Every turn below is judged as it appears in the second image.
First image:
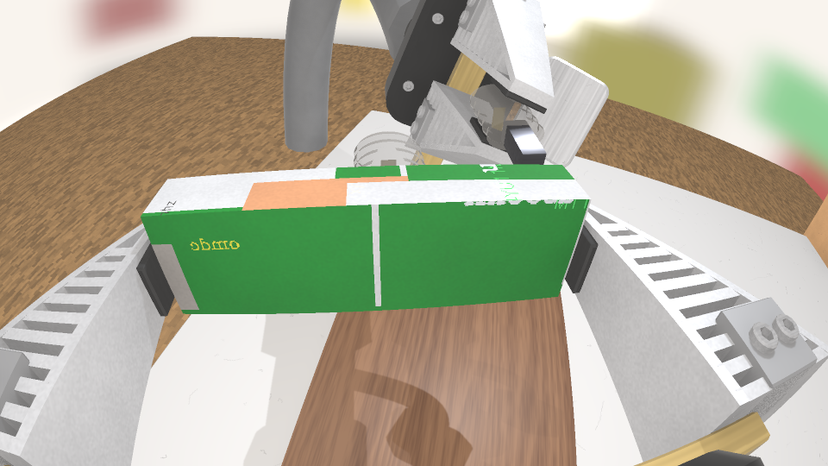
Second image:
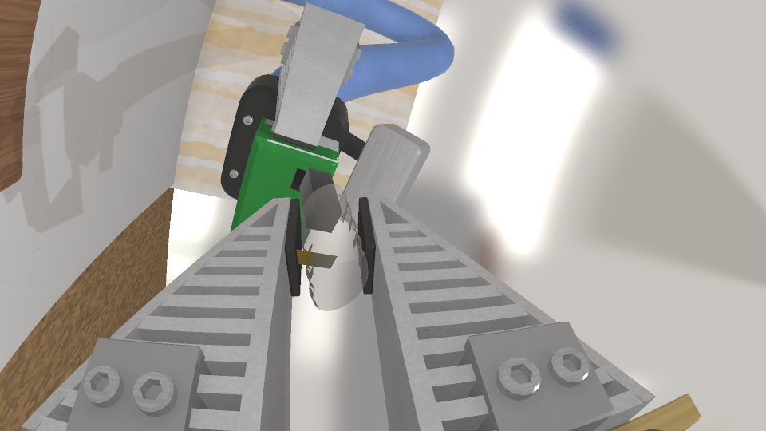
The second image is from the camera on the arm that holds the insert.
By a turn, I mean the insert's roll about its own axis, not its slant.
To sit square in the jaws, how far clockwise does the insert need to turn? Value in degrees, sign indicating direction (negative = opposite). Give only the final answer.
-24
